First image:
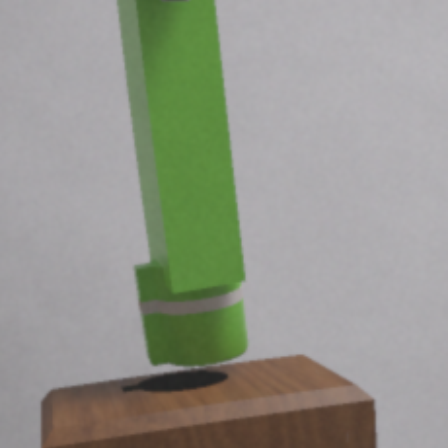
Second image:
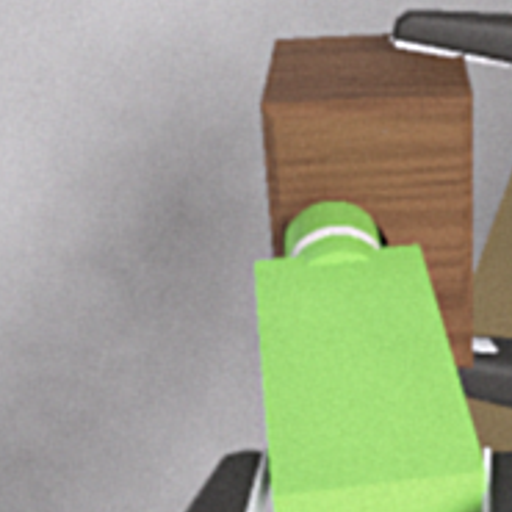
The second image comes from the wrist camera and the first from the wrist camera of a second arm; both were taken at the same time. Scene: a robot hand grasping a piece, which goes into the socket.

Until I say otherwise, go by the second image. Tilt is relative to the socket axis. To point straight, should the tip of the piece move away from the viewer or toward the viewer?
away

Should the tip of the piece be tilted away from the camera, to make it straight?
Yes

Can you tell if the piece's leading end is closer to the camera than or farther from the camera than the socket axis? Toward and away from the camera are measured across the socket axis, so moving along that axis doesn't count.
Closer

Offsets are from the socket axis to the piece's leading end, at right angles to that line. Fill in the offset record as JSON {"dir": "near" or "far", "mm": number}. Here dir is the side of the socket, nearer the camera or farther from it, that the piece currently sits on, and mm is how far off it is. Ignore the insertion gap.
{"dir": "near", "mm": 4.8}

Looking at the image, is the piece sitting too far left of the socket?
Yes

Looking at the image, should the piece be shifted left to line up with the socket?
No

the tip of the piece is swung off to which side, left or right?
left

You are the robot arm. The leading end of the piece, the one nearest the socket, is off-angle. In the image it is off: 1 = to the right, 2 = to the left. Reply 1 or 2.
2
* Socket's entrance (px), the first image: [182, 380]
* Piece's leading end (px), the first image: [205, 353]
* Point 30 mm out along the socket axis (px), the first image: [165, 213]
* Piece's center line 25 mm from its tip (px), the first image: [187, 216]
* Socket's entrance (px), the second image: [342, 255]
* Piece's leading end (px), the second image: [331, 240]
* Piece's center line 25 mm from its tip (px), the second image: [345, 320]
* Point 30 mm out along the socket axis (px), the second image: [339, 345]
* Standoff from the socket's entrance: 4.1 mm
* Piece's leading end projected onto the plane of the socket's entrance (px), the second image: [331, 230]
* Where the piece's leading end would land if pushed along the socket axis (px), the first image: [207, 375]

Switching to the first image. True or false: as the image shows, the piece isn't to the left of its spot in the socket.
True

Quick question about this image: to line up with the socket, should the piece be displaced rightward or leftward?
It should be displaced leftward.

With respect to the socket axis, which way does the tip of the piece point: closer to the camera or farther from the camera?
Farther

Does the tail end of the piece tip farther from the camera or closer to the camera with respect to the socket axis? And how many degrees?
6° closer
